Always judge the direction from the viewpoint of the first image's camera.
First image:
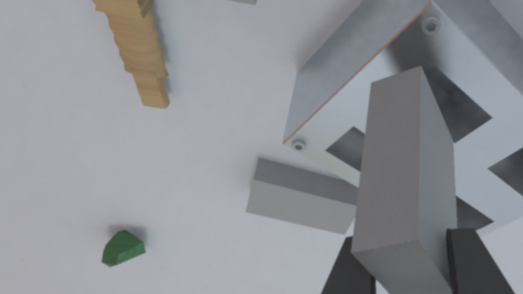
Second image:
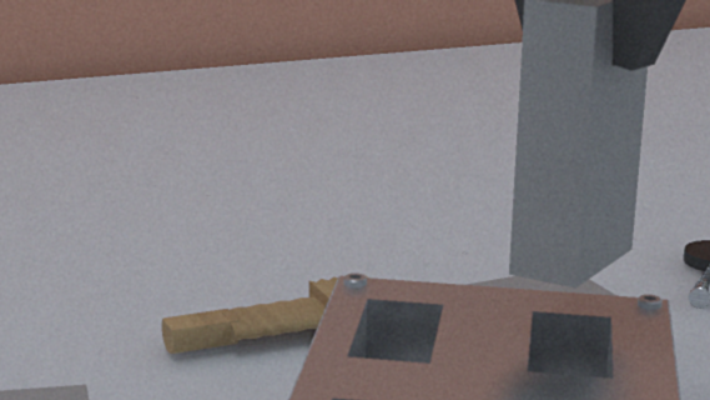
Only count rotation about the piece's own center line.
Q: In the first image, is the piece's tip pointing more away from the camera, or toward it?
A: Away

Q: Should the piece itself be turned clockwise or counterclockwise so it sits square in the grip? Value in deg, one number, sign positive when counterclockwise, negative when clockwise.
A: -19

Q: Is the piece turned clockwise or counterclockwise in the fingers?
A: Counterclockwise
